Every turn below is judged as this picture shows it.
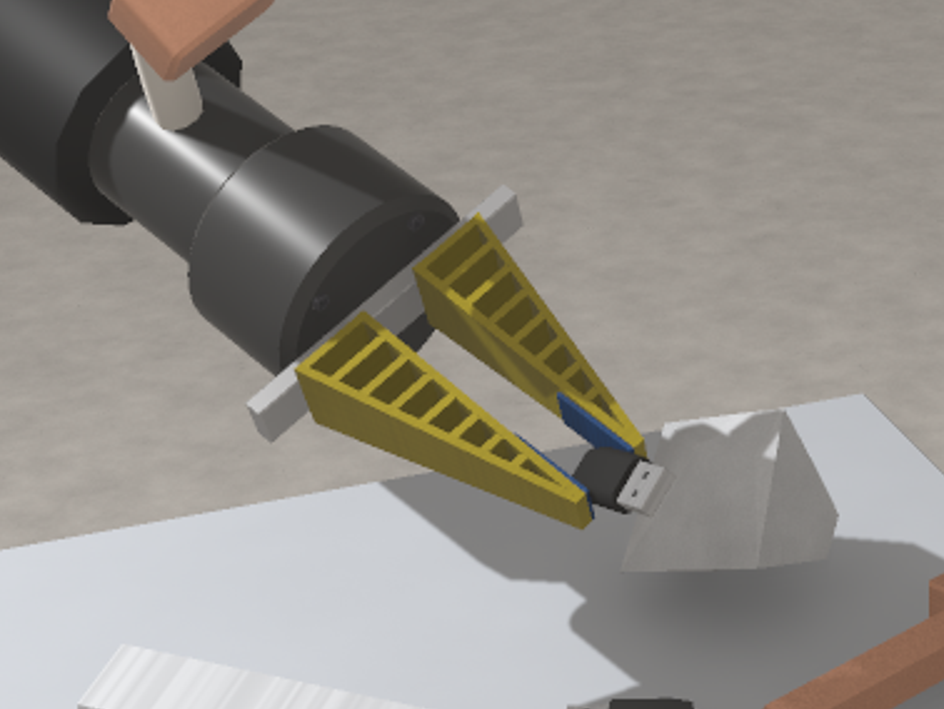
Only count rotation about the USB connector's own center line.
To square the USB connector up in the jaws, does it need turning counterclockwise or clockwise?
clockwise
